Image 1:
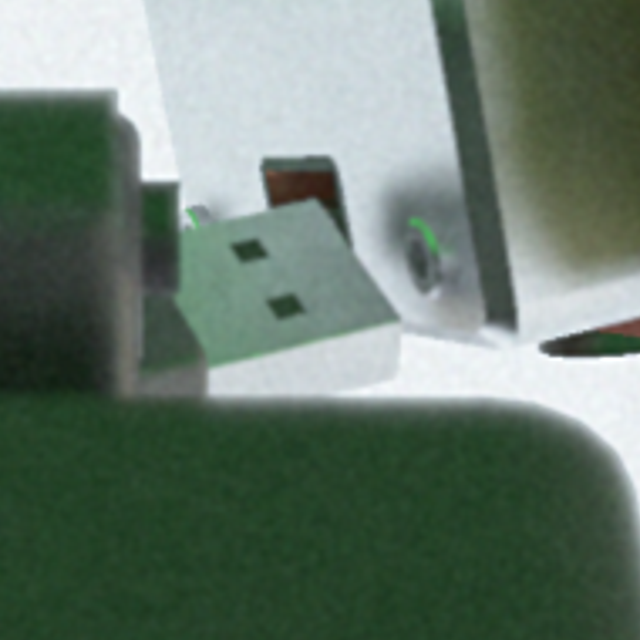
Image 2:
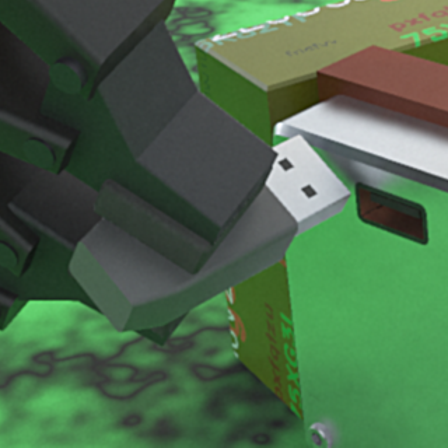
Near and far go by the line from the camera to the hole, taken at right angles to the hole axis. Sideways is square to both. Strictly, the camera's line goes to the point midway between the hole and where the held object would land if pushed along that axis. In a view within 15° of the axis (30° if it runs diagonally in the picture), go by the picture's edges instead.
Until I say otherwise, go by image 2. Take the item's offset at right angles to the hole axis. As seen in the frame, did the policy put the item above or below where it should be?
Above
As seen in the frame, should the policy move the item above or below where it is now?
Below
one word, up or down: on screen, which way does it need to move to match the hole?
down
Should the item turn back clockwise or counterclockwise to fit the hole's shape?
counterclockwise
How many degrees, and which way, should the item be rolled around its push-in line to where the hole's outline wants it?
35° counterclockwise.
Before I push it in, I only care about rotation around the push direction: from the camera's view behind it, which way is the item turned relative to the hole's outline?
Clockwise
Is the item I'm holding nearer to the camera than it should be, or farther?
It's farther than it should be.
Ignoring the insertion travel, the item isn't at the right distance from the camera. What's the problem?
It's too far from the camera.
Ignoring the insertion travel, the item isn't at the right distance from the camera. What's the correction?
Bring it closer to the camera.
